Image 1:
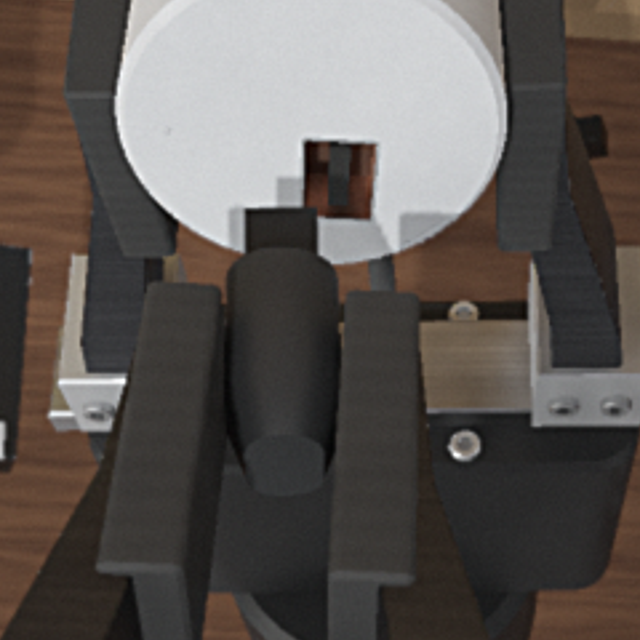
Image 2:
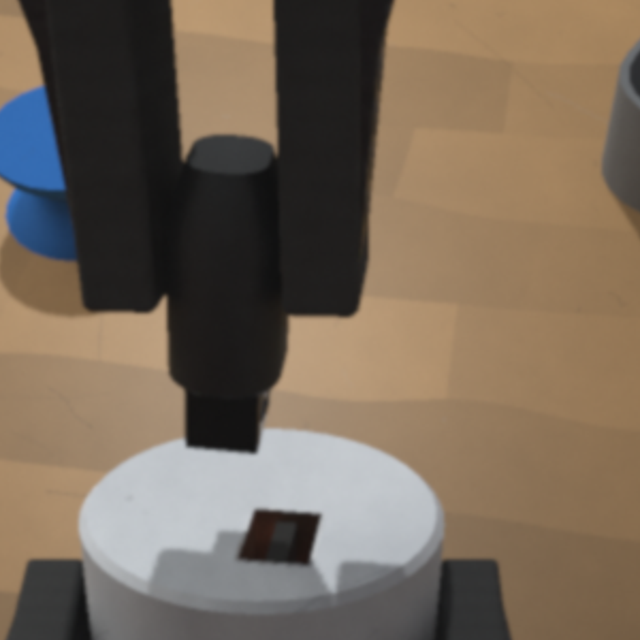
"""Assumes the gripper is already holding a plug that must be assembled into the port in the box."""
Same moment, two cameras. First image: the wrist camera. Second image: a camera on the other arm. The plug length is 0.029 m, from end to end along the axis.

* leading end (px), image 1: [282, 241]
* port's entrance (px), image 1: [338, 181]
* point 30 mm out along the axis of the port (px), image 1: [333, 385]
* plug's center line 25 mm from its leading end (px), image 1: [284, 435]
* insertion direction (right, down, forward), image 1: [-0.01, -0.80, 0.60]
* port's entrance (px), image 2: [281, 536]
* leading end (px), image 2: [228, 425]
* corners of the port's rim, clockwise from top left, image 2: [254, 508], [322, 513], [309, 565], [237, 560]
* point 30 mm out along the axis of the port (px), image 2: [279, 270]
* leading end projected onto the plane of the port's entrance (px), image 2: [232, 523]
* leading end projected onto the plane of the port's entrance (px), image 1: [286, 164]
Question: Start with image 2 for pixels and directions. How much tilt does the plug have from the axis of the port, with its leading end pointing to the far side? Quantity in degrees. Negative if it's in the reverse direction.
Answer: 4
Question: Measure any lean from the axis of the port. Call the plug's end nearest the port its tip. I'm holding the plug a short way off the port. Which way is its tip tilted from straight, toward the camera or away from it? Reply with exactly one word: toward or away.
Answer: away
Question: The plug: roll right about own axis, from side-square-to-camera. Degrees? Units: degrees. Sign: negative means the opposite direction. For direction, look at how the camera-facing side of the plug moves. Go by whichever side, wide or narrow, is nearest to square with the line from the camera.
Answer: -8
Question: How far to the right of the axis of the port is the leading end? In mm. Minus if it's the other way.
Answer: -5.5
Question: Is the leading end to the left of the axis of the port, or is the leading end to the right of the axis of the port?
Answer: left
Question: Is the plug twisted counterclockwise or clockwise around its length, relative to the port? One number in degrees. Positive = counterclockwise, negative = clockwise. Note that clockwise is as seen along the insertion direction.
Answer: 2
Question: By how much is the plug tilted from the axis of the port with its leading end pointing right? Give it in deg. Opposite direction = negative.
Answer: -2
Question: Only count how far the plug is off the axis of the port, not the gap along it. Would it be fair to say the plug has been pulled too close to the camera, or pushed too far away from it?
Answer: pushed
